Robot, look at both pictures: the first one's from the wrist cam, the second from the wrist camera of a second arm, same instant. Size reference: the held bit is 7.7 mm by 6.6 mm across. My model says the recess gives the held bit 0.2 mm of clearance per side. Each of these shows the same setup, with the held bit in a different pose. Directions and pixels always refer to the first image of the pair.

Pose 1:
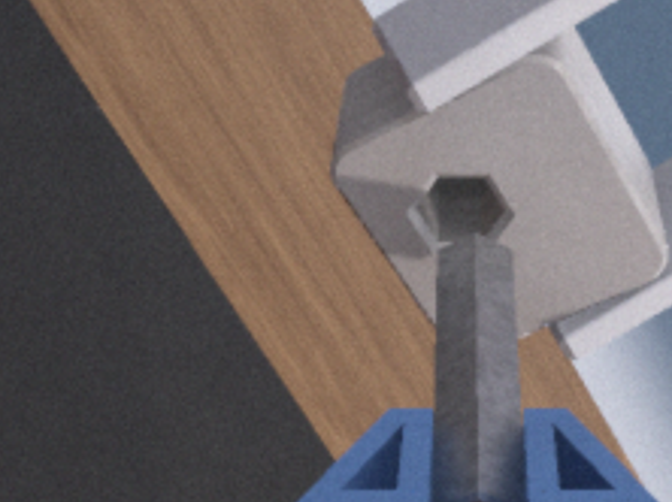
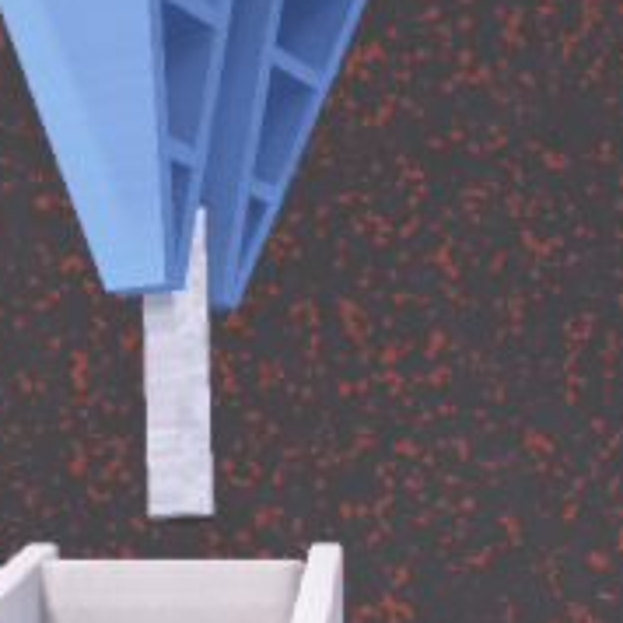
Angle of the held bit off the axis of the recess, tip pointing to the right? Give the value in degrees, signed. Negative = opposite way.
0
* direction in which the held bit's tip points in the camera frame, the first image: [-0.01, -0.58, 0.81]

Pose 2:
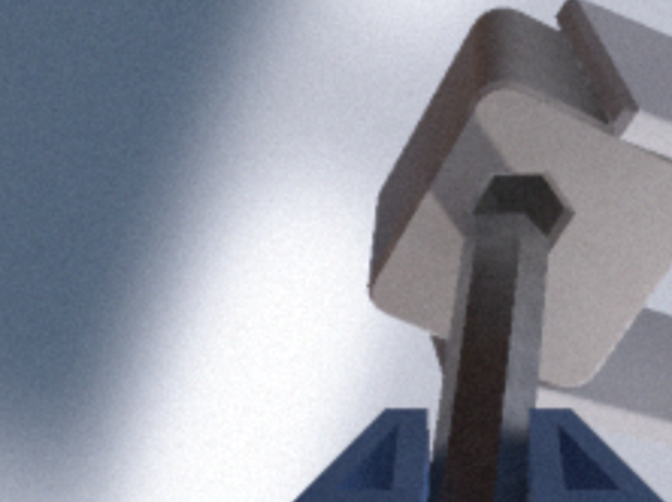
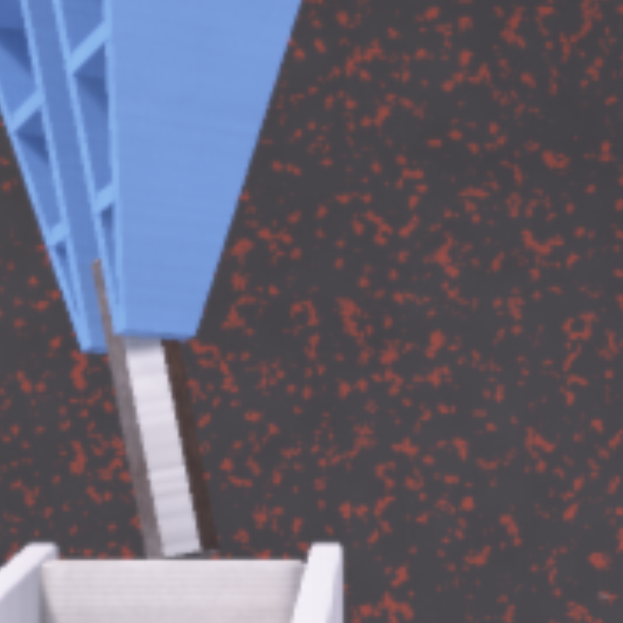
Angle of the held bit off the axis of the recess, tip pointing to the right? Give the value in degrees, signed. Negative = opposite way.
+6
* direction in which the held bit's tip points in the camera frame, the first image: [0.09, -0.68, 0.73]

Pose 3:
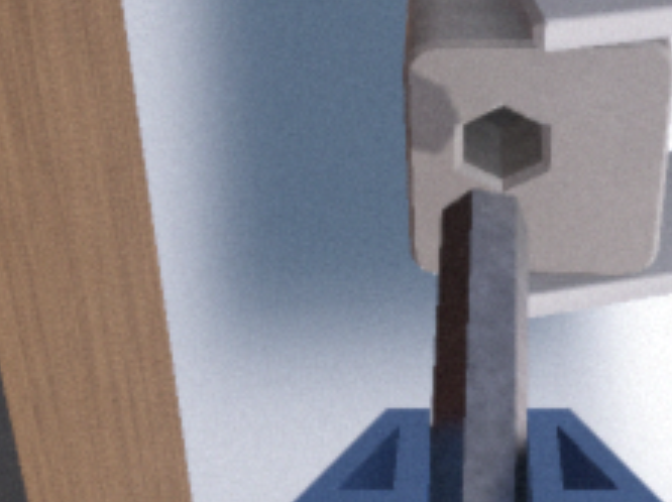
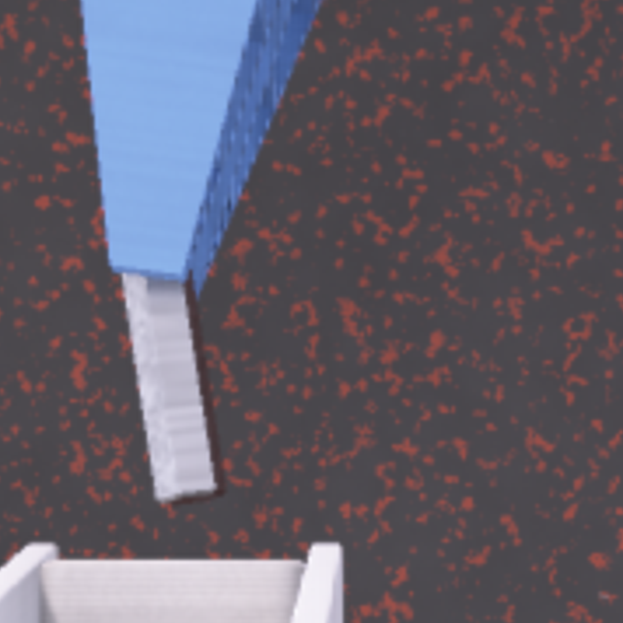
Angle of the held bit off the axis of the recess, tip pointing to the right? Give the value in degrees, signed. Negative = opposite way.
+1
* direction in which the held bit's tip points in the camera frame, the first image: [0.02, -0.77, 0.64]
